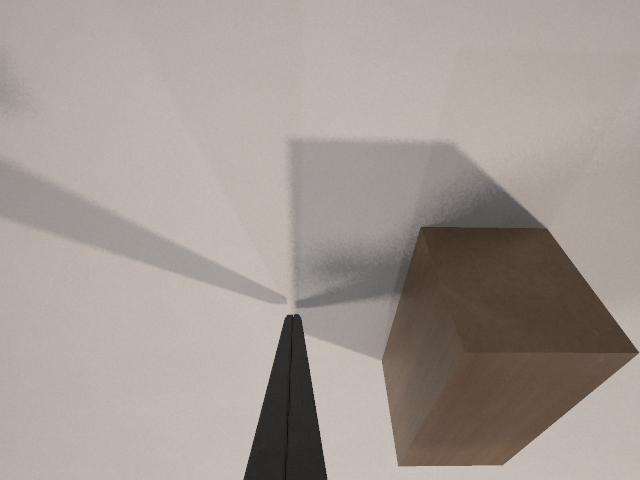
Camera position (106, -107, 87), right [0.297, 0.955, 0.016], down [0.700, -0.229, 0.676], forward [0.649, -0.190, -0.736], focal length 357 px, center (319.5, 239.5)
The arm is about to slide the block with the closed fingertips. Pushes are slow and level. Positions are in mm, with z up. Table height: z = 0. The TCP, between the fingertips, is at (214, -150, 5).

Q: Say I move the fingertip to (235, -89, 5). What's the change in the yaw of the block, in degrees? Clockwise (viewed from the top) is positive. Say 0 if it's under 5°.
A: 0
